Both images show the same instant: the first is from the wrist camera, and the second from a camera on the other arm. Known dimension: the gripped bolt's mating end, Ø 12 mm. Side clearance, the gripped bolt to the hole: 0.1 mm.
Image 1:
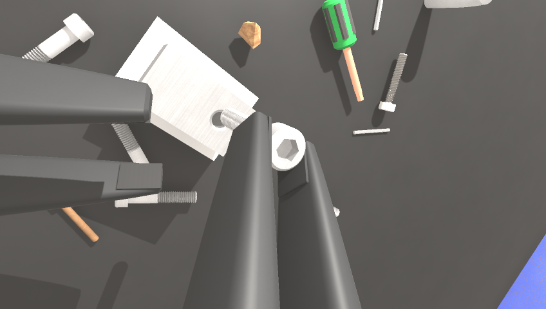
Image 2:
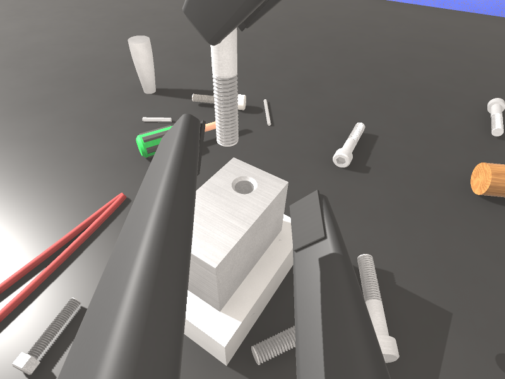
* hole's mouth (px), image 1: (220, 120)
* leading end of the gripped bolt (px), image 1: (229, 117)
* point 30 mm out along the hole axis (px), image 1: (231, 129)
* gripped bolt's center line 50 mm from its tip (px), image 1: (263, 136)
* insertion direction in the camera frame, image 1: [-0.39, -0.30, 0.87]
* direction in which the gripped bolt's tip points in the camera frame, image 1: [-0.45, -0.29, 0.85]
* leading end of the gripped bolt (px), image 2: (227, 141)
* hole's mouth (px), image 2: (244, 184)
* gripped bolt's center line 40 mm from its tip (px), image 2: (224, 66)
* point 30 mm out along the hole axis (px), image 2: (244, 146)
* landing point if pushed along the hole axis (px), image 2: (229, 188)
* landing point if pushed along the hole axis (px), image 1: (216, 107)

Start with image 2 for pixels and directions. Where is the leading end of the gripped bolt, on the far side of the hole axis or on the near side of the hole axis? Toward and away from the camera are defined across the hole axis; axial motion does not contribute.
near side

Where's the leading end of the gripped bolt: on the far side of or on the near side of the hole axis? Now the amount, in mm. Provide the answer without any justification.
near side, 3.2 mm

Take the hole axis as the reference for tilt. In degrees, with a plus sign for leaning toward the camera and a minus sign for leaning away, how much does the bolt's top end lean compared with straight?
-3.9°

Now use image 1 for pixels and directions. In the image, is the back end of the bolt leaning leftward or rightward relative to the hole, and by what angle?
Rightward, 3.9°
